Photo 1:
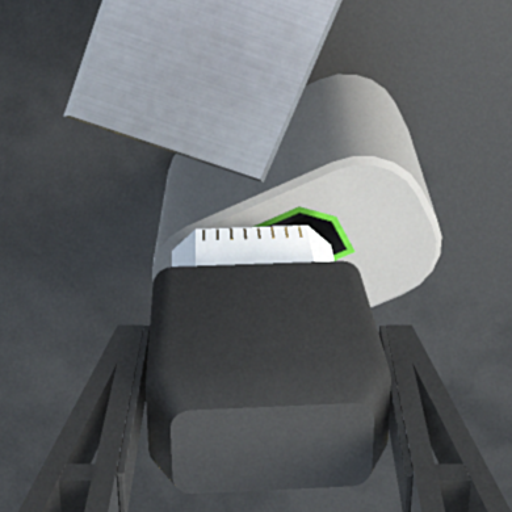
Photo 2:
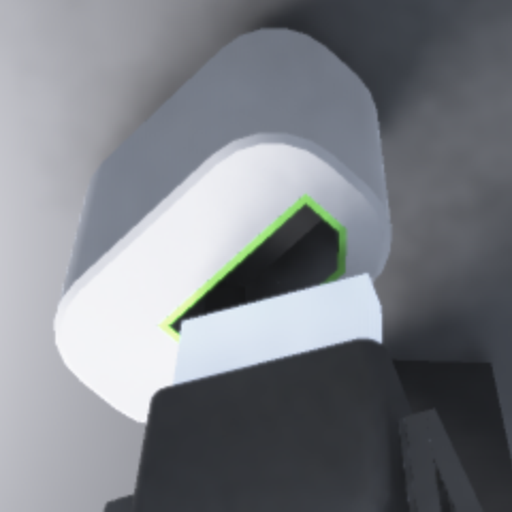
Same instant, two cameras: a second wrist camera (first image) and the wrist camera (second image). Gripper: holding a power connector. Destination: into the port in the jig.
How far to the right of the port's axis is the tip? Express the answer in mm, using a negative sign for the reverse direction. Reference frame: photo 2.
3

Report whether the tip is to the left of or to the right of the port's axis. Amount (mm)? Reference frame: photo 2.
3 mm right

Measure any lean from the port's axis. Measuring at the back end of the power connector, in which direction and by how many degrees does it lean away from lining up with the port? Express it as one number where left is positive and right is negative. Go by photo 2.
+2°

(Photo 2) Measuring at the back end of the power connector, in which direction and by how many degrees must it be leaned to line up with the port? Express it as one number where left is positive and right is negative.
-2°

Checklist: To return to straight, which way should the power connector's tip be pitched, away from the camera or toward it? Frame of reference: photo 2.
The tip should be pitched 4° away from the camera.

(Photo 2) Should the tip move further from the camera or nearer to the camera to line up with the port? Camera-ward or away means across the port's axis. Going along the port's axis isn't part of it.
Nearer

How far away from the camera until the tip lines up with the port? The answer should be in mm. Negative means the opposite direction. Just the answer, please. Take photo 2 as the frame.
-3

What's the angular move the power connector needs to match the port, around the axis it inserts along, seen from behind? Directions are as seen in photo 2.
26 degrees counterclockwise

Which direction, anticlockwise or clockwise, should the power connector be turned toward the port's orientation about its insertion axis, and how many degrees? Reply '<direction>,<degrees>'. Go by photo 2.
anticlockwise,26

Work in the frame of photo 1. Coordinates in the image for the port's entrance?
(263, 256)

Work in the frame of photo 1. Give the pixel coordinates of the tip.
(251, 252)

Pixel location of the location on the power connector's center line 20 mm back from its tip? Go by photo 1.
(259, 325)

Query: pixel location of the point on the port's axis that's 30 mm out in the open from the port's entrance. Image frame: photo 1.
(265, 381)

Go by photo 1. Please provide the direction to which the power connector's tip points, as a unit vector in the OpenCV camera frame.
[-0.07, -0.34, 0.94]

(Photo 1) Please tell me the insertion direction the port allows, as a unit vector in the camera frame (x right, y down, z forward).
[-0.01, -0.40, 0.92]

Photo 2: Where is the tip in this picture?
(285, 324)

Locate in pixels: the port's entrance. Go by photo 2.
(262, 288)

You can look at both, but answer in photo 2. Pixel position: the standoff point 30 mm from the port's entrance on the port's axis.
(259, 439)

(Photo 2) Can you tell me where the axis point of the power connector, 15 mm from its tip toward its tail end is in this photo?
(281, 405)

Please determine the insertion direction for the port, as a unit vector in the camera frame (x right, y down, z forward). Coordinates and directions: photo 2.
[0.03, -0.36, 0.93]

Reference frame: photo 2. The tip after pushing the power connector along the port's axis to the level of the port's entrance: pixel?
(285, 306)

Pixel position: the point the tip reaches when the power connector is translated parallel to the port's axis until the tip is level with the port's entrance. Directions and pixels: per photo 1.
(251, 238)
